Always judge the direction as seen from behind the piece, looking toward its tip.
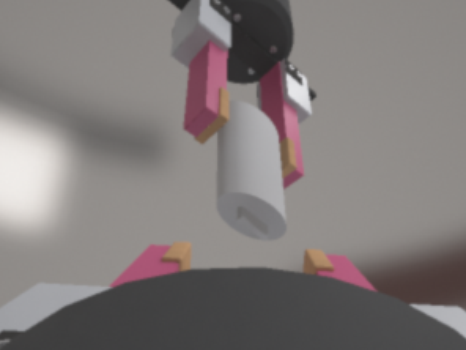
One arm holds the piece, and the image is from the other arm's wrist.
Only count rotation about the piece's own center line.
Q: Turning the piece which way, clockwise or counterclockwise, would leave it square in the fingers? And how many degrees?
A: Clockwise, 10°
